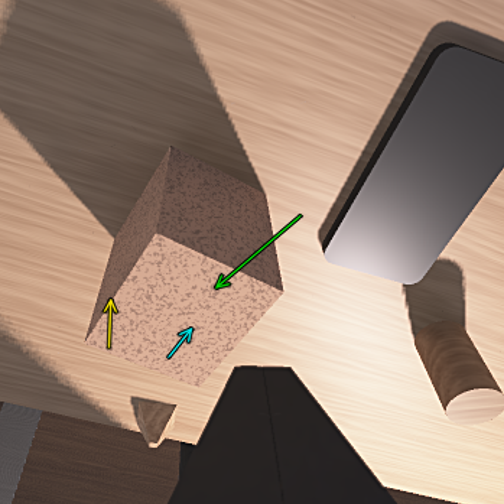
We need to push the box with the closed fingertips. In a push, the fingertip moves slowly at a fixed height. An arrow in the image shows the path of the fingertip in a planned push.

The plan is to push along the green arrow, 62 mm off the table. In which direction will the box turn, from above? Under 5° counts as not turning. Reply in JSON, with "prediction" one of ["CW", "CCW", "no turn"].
{"prediction": "CW"}
